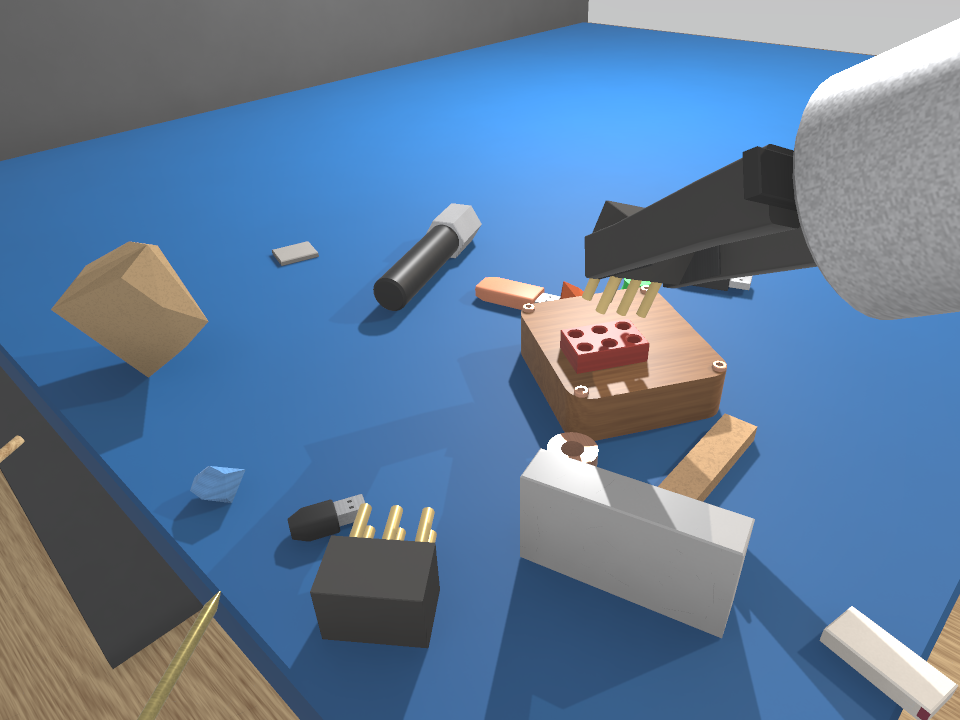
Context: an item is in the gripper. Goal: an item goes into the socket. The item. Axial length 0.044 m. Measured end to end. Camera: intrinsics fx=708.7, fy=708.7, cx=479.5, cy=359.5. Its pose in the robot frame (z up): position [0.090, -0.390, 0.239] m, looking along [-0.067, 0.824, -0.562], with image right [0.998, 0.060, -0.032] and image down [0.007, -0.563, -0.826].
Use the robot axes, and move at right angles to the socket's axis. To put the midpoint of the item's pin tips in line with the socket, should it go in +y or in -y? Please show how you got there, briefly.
Move right ≈ -3.2 mm, along [0.99, -0.13, 0.00]
Move away from the camera ≈ -3.2 mm, along [0.13, 0.99, 0.00]
y: -3.2 × -0.13 + -3.2 × 0.99 = -2.8 mm
Answer: -y

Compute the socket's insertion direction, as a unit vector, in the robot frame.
[0.00, 0.00, -1.00]

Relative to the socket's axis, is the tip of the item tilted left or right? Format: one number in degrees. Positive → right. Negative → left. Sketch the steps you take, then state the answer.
Tip at (613, 306)
10 mm back along its center line: (622, 287)
If it were straight, that would be at (615, 287)
The difference has a component of 7.2 px right
At about 2.25 px/mm, that's 7.2 / 2.25 = 3.2 mm
Its back end leans asin(3.2 / 10) = 19° that way, so its tip points left
Answer: -19

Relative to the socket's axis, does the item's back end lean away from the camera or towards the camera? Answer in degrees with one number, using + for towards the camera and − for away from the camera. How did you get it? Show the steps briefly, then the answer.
Tip at (613, 306)
10 mm back along its center line: (622, 287)
If it were straight, that would be at (615, 287)
The difference has a component of 1.5 px away from the camera
At about 1.05 px/mm, that's 1.5 / 1.05 = 1.4 mm
Its back end leans asin(1.4 / 10) = 8° that way, so its tip points towards the camera
Answer: -8

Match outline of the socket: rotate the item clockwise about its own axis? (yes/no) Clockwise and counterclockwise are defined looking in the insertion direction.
yes

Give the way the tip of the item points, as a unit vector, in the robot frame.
[-0.33, -0.10, -0.94]

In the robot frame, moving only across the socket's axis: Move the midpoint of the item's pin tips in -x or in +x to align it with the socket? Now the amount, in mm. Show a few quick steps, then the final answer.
Move right ≈ -3.2 mm, along [0.99, -0.13, 0.00]
Move away from the camera ≈ -3.2 mm, along [0.13, 0.99, 0.00]
x: -3.2 × 0.99 + -3.2 × 0.13 = -3.6 mm
Answer: -x, 3.6 mm

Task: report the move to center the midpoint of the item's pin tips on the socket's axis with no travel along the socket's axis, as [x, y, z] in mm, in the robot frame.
[-3.6, -2.8, 0.0]
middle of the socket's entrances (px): (604, 336)
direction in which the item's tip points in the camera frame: [-0.31, 0.83, 0.47]
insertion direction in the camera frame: [0.03, 0.83, 0.56]
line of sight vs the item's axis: 70 deg
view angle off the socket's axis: 58 deg
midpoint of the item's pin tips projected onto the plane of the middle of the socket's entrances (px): (611, 332)
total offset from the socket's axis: 4.5 mm
